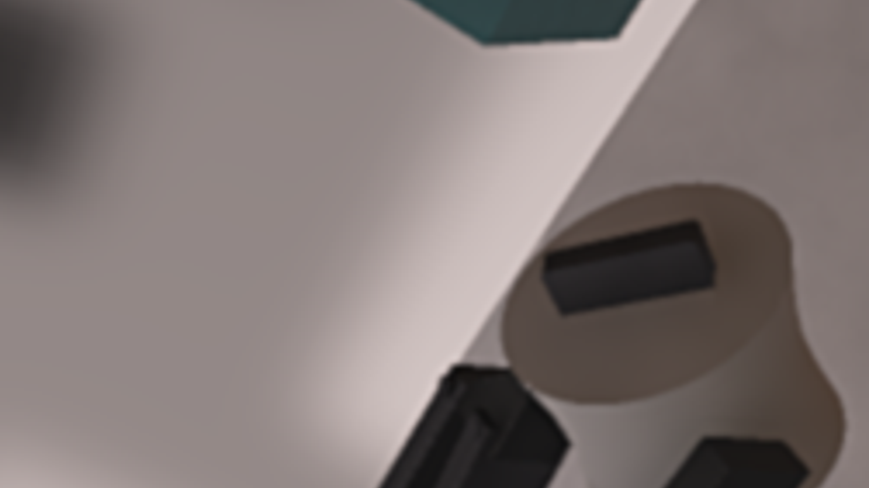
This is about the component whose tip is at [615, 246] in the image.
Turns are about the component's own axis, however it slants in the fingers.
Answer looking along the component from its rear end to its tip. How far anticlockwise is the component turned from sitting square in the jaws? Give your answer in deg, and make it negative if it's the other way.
32
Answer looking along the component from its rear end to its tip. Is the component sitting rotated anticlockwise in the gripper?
yes
